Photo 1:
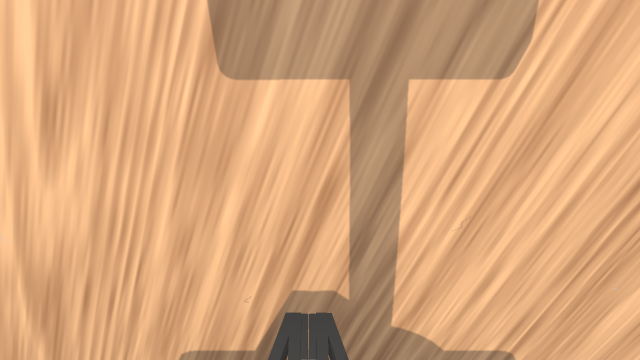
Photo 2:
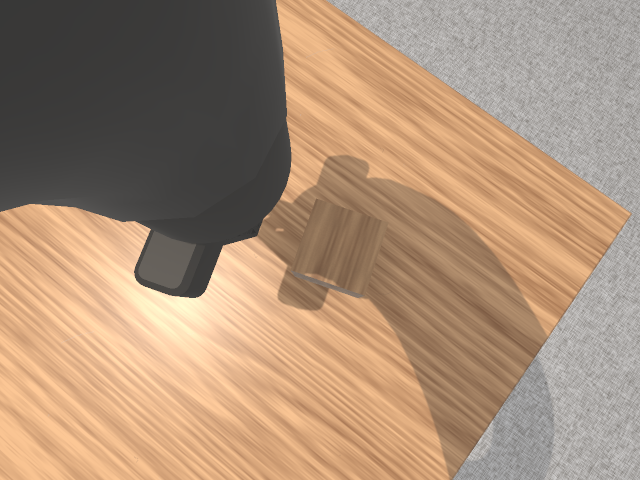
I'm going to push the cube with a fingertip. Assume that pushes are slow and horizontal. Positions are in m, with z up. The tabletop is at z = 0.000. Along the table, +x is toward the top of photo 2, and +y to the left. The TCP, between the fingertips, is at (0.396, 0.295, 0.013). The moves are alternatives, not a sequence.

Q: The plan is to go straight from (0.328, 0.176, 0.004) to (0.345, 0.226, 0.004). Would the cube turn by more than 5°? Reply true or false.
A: true

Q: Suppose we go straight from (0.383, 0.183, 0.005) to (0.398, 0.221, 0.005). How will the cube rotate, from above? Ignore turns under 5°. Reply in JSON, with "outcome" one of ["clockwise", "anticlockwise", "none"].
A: {"outcome": "anticlockwise"}

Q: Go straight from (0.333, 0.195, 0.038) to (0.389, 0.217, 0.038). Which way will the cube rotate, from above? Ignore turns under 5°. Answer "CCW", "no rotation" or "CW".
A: CCW

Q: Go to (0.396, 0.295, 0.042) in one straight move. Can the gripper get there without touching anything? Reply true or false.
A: true

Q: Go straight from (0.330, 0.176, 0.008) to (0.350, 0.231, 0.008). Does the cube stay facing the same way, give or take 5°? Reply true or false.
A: false

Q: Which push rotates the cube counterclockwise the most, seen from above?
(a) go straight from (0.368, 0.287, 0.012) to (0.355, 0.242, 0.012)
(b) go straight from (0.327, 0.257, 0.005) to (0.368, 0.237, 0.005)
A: (a)

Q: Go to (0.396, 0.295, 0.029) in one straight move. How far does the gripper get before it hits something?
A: All the way
